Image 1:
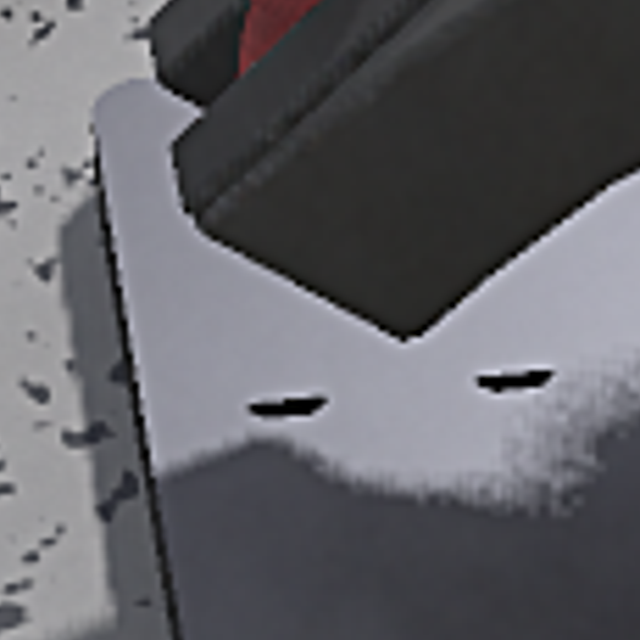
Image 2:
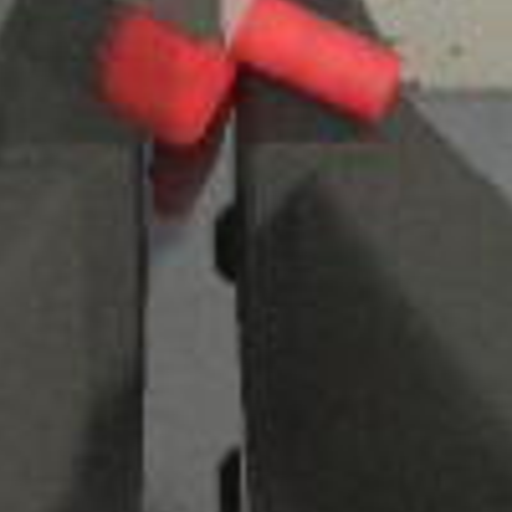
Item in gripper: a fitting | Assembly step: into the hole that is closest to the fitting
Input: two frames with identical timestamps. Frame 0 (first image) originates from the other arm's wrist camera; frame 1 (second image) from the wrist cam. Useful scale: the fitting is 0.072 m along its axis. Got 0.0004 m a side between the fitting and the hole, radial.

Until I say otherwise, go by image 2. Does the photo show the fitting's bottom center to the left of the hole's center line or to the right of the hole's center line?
left

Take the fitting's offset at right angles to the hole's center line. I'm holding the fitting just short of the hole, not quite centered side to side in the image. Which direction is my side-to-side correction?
Rightward.

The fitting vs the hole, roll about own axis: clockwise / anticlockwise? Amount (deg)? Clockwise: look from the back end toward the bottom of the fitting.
28° clockwise
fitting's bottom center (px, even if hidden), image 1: (303, 276)
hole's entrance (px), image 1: (287, 408)
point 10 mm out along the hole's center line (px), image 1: (288, 328)
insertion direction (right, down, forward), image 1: [-0.02, 0.66, 0.75]
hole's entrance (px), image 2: (223, 242)
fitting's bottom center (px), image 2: (193, 192)
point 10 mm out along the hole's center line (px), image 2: (225, 213)
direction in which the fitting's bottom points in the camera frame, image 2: [0.02, 0.43, 0.90]
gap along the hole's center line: 18.8 mm
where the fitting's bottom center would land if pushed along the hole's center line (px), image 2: (194, 251)
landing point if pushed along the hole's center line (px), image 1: (300, 429)
